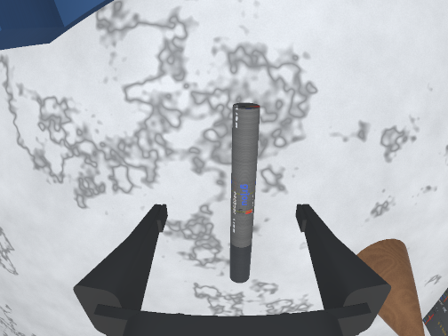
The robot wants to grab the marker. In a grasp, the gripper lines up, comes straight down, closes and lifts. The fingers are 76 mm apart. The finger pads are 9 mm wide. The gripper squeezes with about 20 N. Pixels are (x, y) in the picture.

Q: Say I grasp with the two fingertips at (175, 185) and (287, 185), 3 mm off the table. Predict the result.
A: It's held firmly, and lifts cleanly.
